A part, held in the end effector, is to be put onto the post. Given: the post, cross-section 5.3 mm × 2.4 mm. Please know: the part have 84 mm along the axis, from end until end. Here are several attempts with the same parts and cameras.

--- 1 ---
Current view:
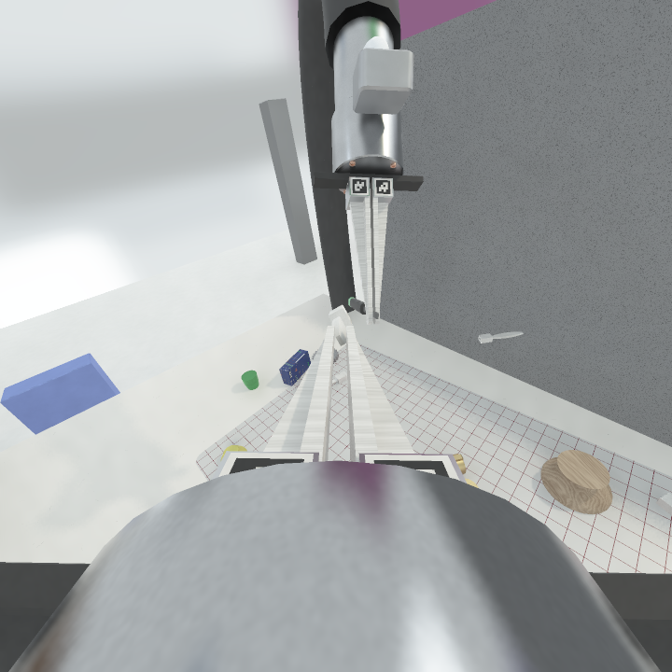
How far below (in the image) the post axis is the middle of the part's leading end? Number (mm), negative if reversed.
-1.2

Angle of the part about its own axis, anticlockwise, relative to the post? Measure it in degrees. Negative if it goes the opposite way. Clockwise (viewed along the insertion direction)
29

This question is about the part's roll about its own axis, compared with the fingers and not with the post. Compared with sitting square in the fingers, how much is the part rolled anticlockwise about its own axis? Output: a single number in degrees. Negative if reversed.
30

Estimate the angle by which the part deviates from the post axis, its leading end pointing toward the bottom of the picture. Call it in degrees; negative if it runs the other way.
-1

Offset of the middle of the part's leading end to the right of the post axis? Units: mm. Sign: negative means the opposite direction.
-30.6

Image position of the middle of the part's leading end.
[340, 316]

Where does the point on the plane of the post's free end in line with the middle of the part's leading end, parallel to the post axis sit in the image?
[339, 315]

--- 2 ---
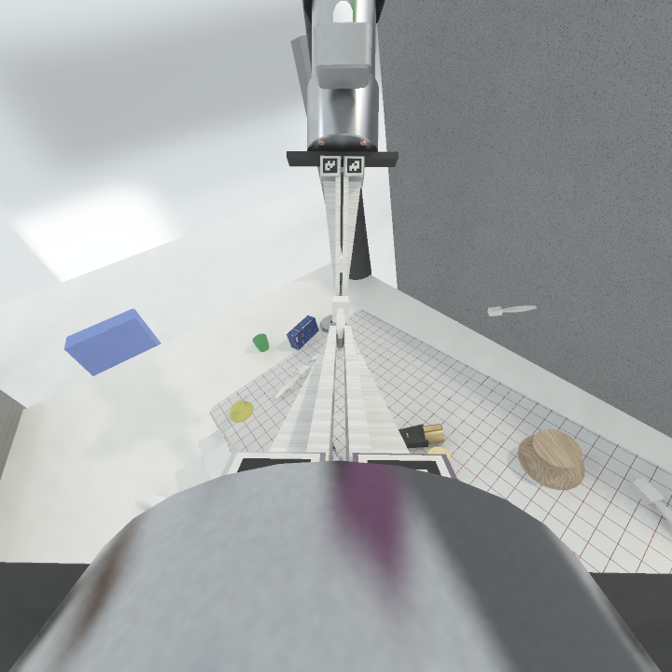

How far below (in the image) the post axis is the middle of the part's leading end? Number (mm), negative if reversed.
0.0

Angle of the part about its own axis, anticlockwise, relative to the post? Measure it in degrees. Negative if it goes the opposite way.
0

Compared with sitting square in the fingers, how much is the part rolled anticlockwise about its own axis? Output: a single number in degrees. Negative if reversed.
0

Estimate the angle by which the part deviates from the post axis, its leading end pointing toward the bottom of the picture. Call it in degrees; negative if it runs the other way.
0

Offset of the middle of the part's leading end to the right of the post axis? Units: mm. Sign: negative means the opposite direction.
0.0

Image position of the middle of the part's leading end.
[340, 305]

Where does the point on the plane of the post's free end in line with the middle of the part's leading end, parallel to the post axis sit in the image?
[340, 297]
